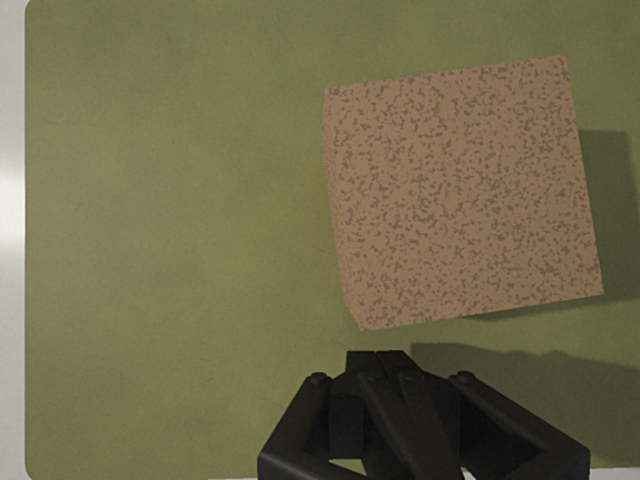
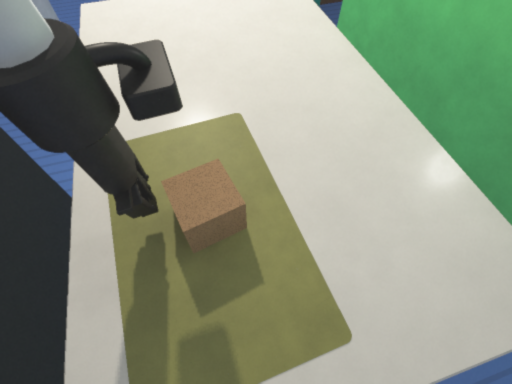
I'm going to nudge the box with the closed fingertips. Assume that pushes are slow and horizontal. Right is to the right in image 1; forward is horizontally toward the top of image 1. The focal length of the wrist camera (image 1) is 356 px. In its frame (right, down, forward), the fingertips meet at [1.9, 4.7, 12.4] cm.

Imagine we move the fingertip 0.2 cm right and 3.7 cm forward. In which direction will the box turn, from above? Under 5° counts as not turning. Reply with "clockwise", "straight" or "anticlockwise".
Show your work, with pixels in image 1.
The push goes from [375, 375] to [381, 270].
In image 1, it goes mostly up.
The center of mass is at [431, 203].
The push's line passes left of the center of mass.
Pushing up, left of the center of mass, turns it clockwise.
Answer: clockwise
